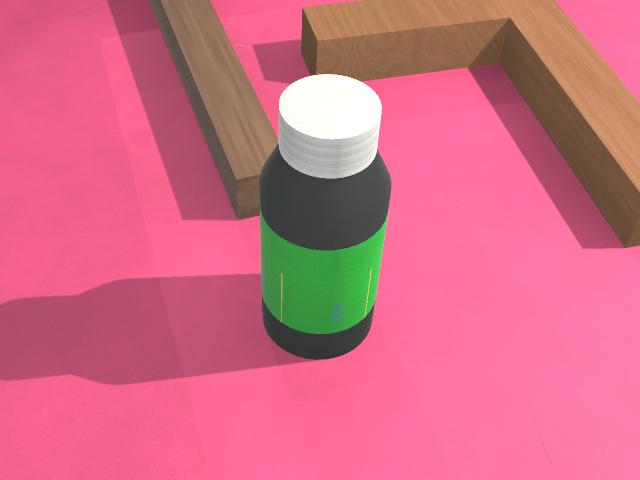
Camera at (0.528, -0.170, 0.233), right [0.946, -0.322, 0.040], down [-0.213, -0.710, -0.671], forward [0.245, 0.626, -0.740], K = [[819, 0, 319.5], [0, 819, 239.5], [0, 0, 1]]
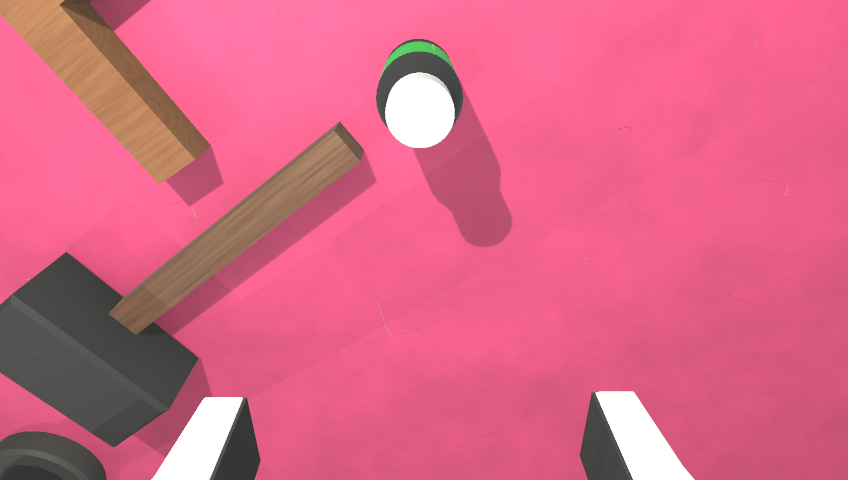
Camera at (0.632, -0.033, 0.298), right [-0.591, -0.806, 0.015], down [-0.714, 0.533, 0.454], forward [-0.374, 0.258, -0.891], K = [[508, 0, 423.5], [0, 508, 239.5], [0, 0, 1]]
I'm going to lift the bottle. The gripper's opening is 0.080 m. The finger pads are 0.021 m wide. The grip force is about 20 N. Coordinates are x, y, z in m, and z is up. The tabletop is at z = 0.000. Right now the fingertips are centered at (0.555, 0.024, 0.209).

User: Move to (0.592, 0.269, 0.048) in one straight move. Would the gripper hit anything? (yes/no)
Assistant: yes

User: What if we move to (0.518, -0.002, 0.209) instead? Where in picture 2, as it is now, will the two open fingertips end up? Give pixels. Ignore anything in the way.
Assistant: (428, 468) and (740, 462)

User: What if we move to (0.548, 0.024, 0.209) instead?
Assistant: (273, 443) and (596, 438)

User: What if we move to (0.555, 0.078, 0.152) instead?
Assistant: (191, 372) and (408, 369)

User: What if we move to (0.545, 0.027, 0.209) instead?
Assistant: (272, 459) and (591, 454)

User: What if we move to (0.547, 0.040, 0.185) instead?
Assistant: (257, 402) and (524, 399)

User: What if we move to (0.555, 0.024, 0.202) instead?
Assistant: (262, 406) and (576, 401)
